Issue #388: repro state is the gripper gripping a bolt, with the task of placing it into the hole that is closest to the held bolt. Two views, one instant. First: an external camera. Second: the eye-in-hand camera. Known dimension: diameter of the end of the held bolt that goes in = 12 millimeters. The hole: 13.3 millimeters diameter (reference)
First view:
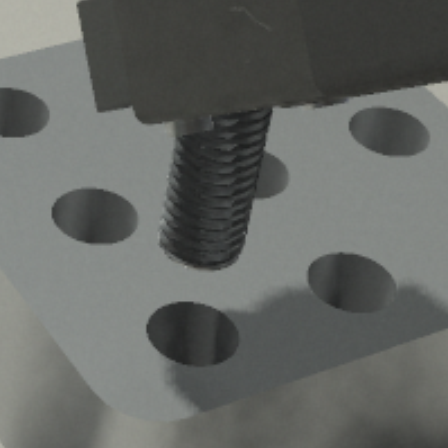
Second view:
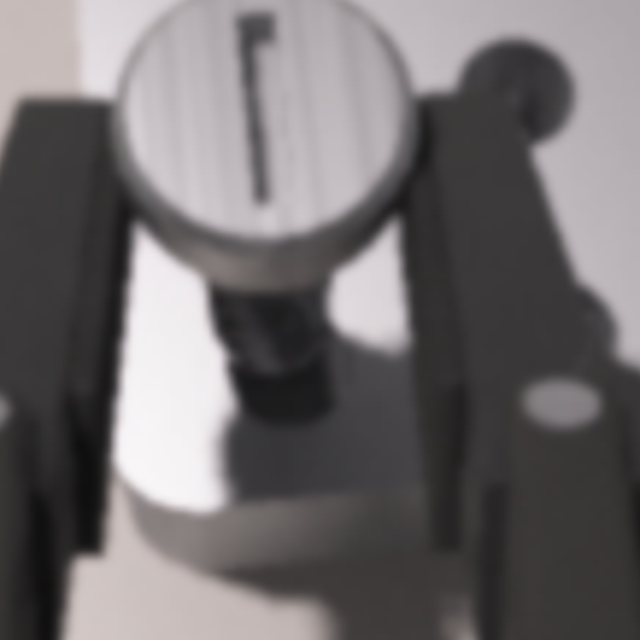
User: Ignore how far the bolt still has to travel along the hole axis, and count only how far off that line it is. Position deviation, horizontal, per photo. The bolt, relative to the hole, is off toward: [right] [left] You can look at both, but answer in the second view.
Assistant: Left

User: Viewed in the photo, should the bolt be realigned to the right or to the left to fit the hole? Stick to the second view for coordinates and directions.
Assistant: Right

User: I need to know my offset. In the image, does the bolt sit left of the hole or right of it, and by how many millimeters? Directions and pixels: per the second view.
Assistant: Left of it, 2 mm
